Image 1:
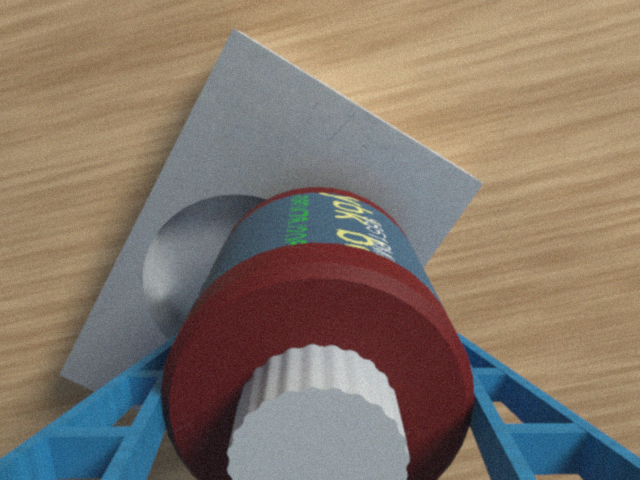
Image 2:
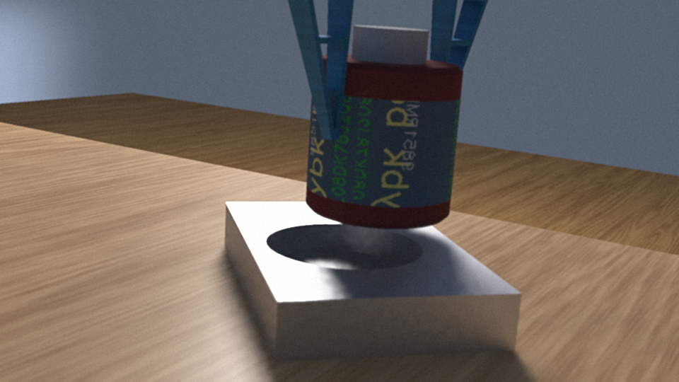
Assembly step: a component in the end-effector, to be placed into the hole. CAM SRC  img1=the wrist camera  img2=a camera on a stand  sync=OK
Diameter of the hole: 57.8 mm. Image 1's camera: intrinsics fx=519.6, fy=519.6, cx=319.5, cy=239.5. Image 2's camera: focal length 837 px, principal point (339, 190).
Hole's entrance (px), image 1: (240, 288)
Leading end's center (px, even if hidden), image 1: (317, 282)
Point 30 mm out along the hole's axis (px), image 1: (222, 338)
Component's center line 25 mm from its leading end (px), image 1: (317, 325)
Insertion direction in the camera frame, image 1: [-0.01, -0.32, 0.95]
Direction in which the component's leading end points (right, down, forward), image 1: [-0.01, -0.32, 0.95]
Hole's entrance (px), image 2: (344, 244)
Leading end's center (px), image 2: (376, 211)
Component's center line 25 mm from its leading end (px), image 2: (381, 147)
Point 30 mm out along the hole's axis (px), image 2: (349, 164)
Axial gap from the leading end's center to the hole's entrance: 8.3 mm
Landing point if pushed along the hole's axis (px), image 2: (375, 231)
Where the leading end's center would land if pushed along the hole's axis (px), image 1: (317, 271)

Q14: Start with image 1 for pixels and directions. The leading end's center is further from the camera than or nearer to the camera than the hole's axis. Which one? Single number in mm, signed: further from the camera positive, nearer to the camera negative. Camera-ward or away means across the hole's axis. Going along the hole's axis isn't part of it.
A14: -9.6

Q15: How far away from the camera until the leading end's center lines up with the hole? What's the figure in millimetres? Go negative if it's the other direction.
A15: 9.6

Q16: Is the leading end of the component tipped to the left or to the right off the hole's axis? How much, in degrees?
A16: 0 degrees

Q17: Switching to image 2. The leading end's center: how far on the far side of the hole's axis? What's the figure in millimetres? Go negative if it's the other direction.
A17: 20.8

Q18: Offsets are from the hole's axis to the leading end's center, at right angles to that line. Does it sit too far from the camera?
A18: Yes.

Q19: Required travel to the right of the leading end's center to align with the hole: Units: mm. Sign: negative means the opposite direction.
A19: -11.3

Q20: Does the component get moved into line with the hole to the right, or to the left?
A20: left
